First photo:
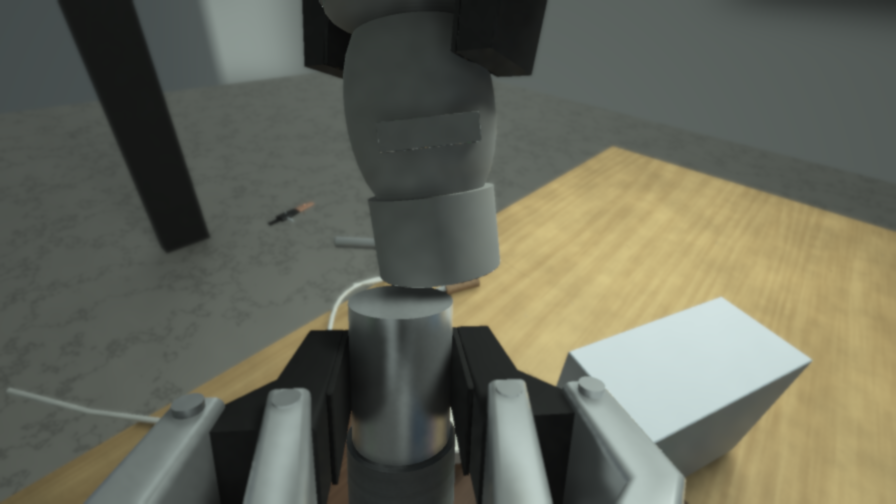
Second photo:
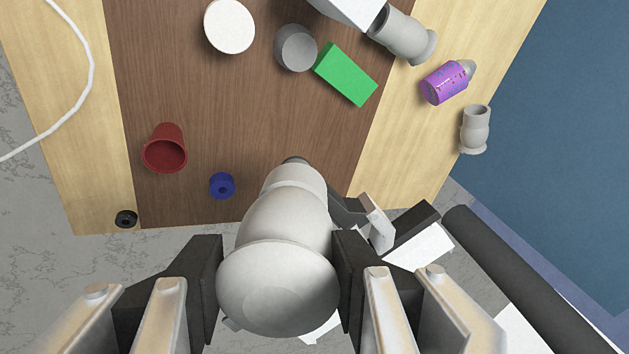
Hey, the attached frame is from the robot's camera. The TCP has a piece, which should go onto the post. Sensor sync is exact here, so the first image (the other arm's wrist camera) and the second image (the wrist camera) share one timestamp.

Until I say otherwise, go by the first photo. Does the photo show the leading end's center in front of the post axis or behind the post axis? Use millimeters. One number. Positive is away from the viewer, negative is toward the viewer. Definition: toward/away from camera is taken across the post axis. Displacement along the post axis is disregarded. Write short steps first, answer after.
The first photo: leading end at (440, 267), post at (401, 299)
The second photo: leading end at (295, 191), post at (298, 220)
Let g be the gap along the axis, d the offset away from the first photo's camera, and s the offset to the right in the first photo
s ≈ 9.9 mm
In the first photo it looks 8.6 mm out along the axis: 0.95 g + 0.32 d - 0.02 s = 8.6
In the second photo it looks -14.8 mm out along the axis: 0.47 g - 0.73 d - 0.5 s = -14.8
Solving: g = 3.9 mm, d = 16.0 mm
Answer: 16.0

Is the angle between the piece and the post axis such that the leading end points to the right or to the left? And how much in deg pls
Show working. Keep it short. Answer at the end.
Leading end at (440, 267)
50 mm back along its center line: (416, 73)
If it were straight, that would be at (443, 73)
The difference has a component of 27.5 px to the left
At about 4.05 px/mm, that's 27.5 / 4.05 = 6.8 mm
Its tail end leans asin(6.8 / 50) = 8° that way, so its leading end points to the right
Answer: right, 8°

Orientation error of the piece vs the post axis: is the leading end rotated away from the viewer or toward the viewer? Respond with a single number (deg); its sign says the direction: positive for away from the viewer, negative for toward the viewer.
1

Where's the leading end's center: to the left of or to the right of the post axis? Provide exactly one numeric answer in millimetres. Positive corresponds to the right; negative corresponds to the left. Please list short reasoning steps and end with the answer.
Leading end at (440, 267), post at (401, 299)
Gap along the axis ≈ 3.8 mm
Pushed straight on, it lands at (439, 281)
Its miss has a component of 38.4 px to the right
Scale that way ≈ 3.9 px/mm
Offset = 38.4 / 3.9 = 9.8 mm
Answer: 9.8
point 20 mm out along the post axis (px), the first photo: (400, 215)
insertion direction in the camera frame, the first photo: [-0.02, 0.98, 0.21]
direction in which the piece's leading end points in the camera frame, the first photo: [0.11, 0.96, 0.24]
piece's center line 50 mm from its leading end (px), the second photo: (283, 257)
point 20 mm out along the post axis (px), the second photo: (299, 240)
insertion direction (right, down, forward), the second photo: [-0.08, -0.33, 0.94]
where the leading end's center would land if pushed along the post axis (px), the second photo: (295, 189)

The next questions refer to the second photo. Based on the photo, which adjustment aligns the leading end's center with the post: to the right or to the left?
right
